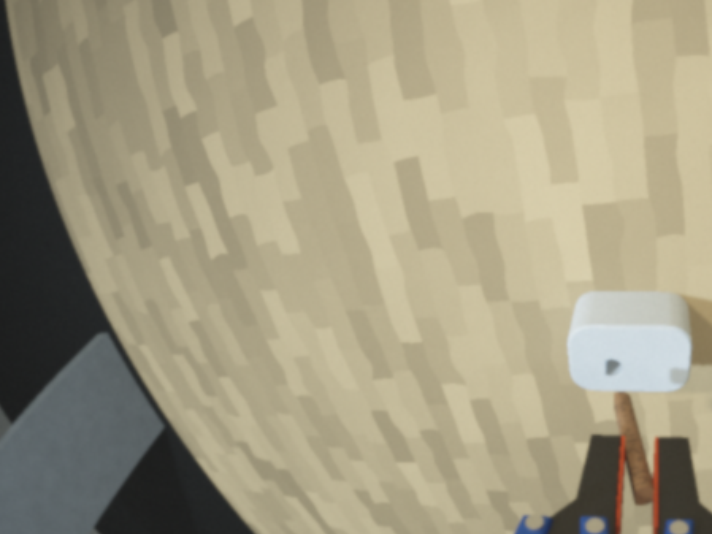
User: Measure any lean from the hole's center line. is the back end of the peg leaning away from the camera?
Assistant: no
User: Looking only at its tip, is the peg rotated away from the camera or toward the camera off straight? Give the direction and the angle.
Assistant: Away from the camera, 5°
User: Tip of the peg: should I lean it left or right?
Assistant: Right.
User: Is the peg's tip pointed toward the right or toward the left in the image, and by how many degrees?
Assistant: Toward the left, 11°
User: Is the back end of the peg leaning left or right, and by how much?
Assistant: Right, 11°
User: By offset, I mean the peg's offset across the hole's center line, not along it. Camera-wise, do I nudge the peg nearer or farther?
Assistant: farther
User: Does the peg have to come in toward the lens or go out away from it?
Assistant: out
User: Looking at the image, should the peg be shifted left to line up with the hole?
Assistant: Yes
